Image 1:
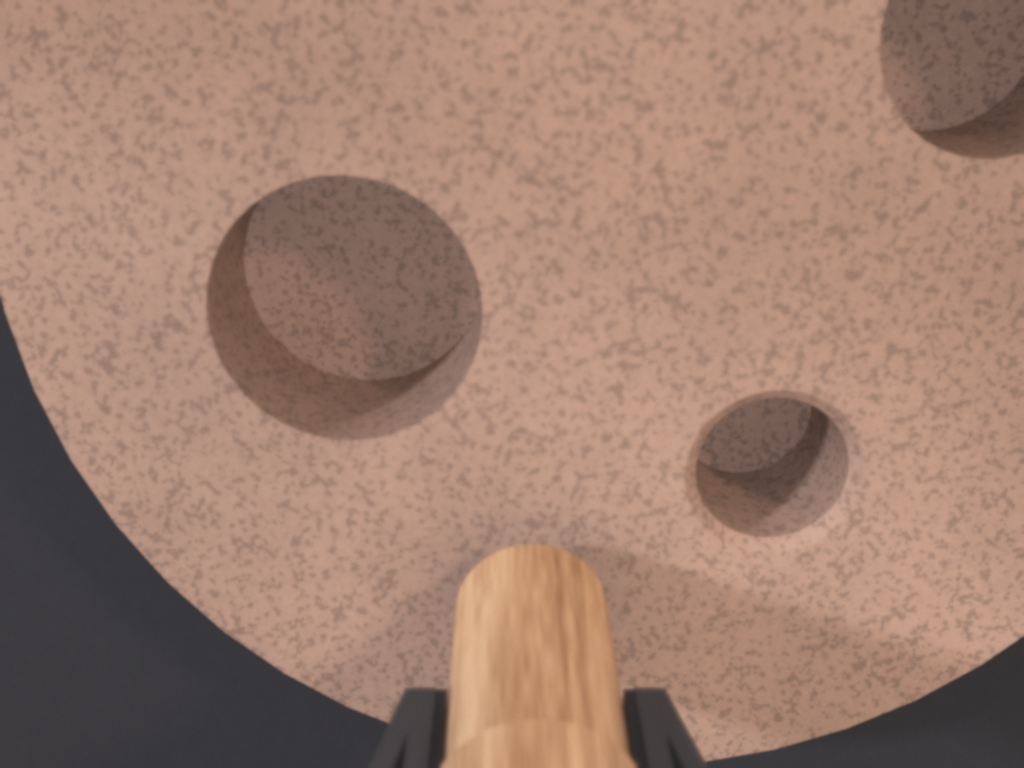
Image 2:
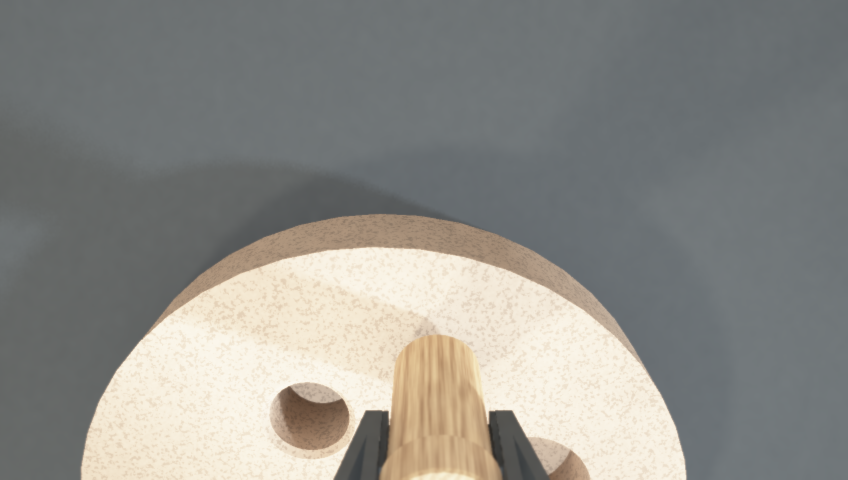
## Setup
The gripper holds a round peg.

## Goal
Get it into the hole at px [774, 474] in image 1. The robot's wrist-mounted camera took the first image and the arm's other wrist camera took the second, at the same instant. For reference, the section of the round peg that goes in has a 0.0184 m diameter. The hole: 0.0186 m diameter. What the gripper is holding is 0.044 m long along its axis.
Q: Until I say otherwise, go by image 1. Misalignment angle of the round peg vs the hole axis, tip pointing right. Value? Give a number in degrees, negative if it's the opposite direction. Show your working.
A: Tip at (531, 611)
20 mm back along its center line: (534, 711)
If it were straight, that would be at (534, 711)
The difference has a component of 0.0 px left
At about 9.41 px/mm, that's 0.0 / 9.41 = 0.0 mm
Its tail end leans asin(0.0 / 20) = 0° that way
So: 0
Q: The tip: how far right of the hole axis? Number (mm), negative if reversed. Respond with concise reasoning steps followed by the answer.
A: Tip at (531, 611), hole at (774, 474)
Gap along the axis ≈ 5.2 mm
Pushed straight in, it lands at (530, 590)
Its miss has a component of 264.1 px left
Scale that way ≈ 8.17 px/mm
Offset = 264.1 / 8.17 = 32.3 mm
So: -32.3
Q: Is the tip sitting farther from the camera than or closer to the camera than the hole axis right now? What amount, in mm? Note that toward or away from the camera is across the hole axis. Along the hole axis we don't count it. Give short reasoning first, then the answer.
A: Image 1: tip at (531, 611), hole at (774, 474)
Image 2: tip at (436, 372), hole at (308, 420)
Let g be the gap along the axis, d the offset away from image 1's camera, and s the offset to the right in image 1
s ≈ -32.3 mm
In image 1 it looks 2.7 mm out along the axis: 0.46 g + 0.86 d + 0.21 s = 2.7
In image 2 it looks -15.7 mm out along the axis: 0.59 g - 0.7 d + 0.4 s = -15.7
Solving: g = 5.1 mm, d = 8.3 mm
So: 8.3 mm farther
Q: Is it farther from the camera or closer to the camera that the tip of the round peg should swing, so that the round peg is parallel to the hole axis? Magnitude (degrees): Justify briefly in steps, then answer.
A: If it were straight, the round peg would be seen about 31° from end-on
It's seen about 31° from end-on
Its tail end leans 31 - 31 = 0°
So: 0°
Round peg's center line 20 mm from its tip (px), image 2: (438, 429)
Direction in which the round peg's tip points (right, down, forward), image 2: [0.00, -0.35, 0.94]
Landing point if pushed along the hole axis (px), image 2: (436, 360)
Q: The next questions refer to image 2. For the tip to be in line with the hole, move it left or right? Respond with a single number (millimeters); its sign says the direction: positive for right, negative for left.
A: -26.8
